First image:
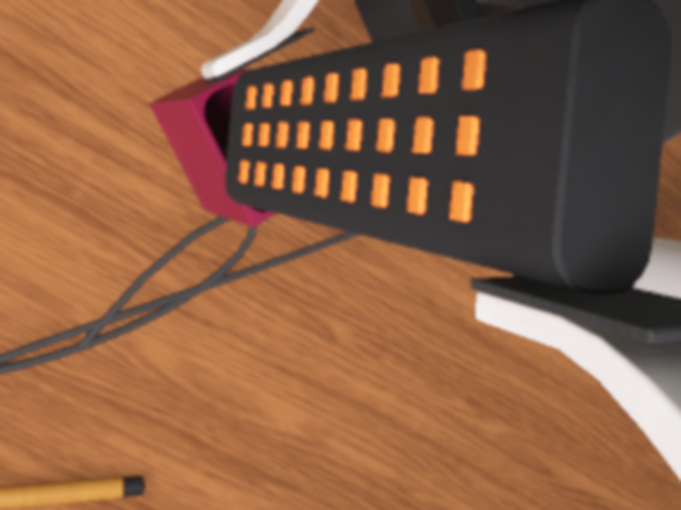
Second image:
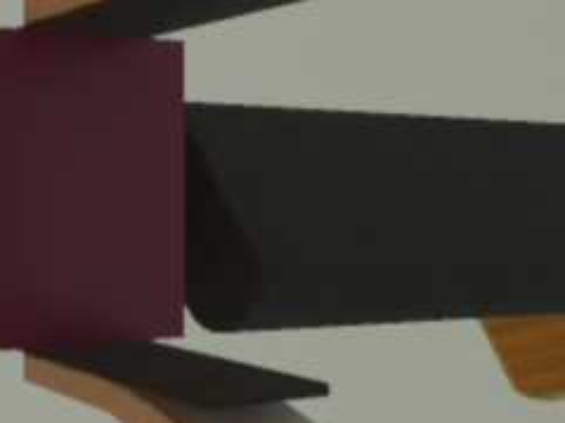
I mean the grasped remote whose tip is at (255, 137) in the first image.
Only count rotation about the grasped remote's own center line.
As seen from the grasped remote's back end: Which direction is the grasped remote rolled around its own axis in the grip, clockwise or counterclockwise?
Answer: clockwise
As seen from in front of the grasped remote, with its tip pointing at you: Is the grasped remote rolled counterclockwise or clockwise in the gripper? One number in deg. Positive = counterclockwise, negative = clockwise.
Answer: 5
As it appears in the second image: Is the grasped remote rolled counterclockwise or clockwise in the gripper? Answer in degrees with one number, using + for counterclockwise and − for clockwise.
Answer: 5
